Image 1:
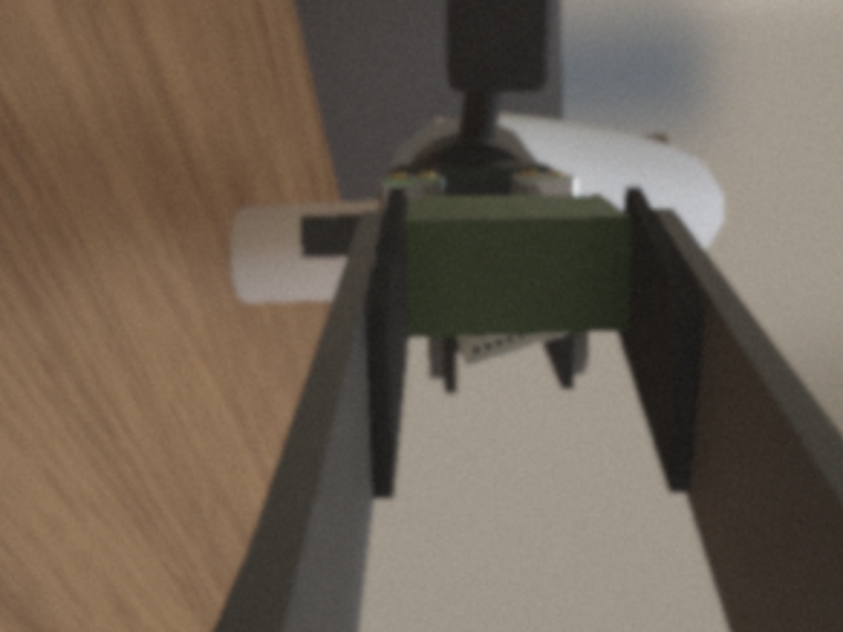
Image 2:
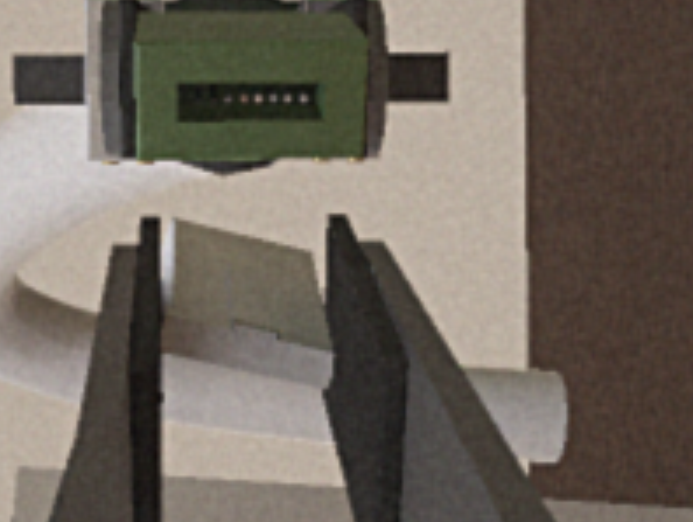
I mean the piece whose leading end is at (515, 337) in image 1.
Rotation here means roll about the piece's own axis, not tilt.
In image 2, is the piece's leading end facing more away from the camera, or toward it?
away
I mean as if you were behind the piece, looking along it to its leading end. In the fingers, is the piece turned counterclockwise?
no
